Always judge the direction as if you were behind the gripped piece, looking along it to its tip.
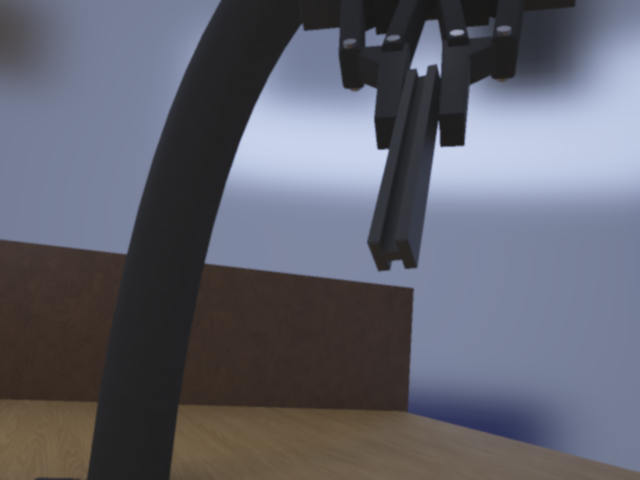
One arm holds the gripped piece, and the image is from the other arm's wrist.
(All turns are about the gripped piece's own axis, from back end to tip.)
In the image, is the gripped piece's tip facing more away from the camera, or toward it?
Toward
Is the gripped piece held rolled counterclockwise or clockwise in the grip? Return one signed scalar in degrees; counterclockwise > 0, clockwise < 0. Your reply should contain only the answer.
-10
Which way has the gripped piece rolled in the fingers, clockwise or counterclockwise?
Clockwise
